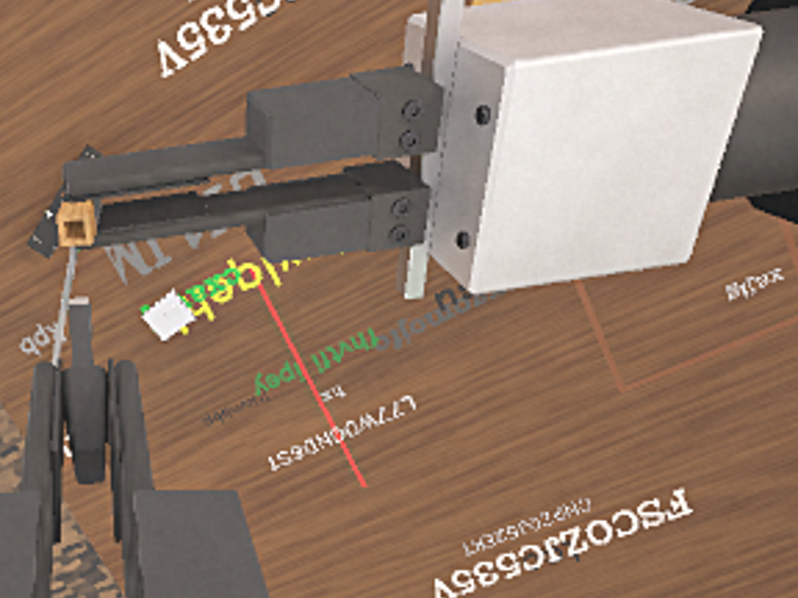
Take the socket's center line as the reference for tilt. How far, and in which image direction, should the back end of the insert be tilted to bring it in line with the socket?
8° to the left

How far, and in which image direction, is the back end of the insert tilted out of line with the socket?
8° to the right

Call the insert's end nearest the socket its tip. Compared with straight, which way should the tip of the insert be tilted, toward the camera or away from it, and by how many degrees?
Toward the camera, 6°

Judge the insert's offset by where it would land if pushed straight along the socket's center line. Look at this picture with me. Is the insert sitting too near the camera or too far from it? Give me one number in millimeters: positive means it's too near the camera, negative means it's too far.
-6.2 mm

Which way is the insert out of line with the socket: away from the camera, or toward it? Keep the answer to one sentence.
It is out of line away from the camera.

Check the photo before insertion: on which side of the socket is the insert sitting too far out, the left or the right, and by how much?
The right, 6.3 mm
